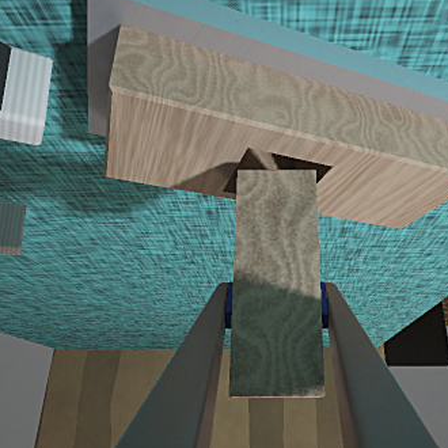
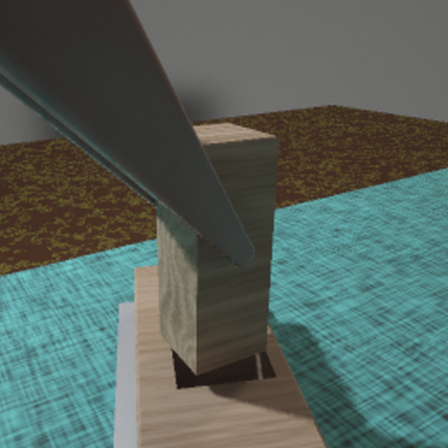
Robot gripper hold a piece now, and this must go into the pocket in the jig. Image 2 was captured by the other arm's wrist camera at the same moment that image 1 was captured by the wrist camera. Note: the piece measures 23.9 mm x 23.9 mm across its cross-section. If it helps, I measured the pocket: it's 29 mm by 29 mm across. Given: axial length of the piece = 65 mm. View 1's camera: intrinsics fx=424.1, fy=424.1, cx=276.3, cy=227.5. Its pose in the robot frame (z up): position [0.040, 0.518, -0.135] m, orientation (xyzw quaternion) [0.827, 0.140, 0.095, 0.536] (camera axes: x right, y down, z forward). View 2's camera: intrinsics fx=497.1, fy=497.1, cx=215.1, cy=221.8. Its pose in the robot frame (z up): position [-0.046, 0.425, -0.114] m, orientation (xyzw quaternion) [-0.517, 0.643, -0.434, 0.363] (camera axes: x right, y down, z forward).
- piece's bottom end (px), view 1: [276, 187]
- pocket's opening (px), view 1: [274, 179]
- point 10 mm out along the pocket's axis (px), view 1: [275, 205]
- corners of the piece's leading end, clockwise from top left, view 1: [237, 169], [315, 169], [310, 202], [243, 202]
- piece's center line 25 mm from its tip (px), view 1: [276, 259]
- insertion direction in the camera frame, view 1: [-0.01, -0.91, 0.41]
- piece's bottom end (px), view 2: [211, 342]
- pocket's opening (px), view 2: [219, 353]
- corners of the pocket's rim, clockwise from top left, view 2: [169, 331], [253, 323], [277, 377], [176, 389]
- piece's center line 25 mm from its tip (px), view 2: [212, 269]
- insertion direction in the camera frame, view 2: [0.02, 0.93, 0.36]
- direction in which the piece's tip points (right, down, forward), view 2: [-0.02, 0.94, 0.35]
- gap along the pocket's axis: 4.3 mm
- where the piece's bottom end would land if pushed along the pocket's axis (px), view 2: [211, 354]
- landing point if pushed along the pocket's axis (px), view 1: [276, 176]
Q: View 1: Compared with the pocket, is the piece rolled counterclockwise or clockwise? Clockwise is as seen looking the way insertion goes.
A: counterclockwise
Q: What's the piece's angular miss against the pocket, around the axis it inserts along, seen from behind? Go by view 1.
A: 22 degrees counterclockwise
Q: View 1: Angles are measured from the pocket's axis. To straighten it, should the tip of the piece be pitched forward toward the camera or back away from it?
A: The tip should be pitched back away from the camera.
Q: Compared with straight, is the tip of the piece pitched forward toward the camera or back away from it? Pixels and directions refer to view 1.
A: The tip is pitched forward toward the camera.
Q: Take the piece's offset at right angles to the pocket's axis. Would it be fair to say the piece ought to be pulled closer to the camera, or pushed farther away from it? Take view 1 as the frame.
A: pushed
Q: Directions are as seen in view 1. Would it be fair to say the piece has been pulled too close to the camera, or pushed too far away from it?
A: pulled
